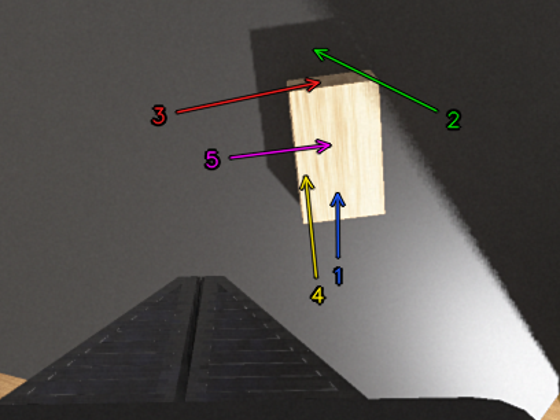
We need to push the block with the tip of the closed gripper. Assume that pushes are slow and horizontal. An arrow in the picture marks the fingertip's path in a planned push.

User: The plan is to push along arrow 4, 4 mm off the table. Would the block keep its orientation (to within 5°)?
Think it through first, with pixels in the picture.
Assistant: The push goes from [316, 277] to [305, 177].
In the picture, it goes mostly up.
The center of mass is at [336, 147].
The push's line passes left of the center of mass.
Pushing up, left of the center of mass, turns it clockwise.
Answer: No
